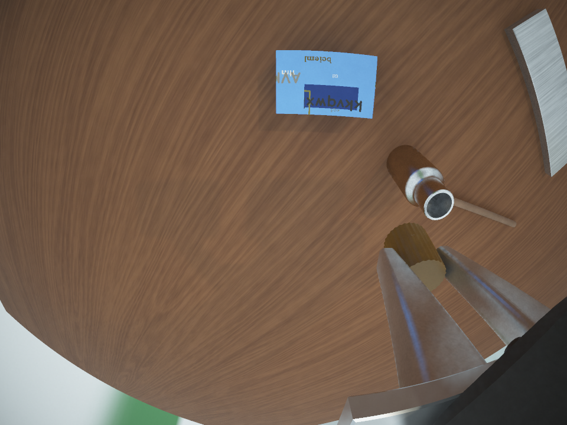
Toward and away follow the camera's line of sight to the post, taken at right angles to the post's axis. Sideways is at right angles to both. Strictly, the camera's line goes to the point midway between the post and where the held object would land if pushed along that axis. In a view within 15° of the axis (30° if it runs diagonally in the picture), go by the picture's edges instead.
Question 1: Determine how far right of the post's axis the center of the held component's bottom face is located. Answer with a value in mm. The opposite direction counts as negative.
-24.2
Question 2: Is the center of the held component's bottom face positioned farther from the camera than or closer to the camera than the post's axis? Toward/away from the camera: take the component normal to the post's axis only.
Farther
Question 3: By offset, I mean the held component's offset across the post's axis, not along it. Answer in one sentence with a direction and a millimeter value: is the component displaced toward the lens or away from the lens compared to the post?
It is displaced 6.3 mm away from the lens.
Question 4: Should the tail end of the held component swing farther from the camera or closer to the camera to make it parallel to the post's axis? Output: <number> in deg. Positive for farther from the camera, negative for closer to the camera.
0
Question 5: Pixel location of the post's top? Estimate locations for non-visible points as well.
[439, 205]
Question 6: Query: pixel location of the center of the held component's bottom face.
[405, 241]
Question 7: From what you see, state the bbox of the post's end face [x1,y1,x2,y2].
[423, 189, 454, 220]
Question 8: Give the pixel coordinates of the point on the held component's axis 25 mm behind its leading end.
[420, 276]
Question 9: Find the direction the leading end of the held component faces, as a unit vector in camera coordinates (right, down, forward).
[0.07, -0.52, 0.85]
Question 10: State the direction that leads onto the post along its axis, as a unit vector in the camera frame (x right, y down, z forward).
[0.07, -0.52, 0.85]
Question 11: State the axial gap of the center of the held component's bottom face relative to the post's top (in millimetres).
1.2 mm
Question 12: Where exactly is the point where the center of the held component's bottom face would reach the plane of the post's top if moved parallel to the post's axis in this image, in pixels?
[404, 240]
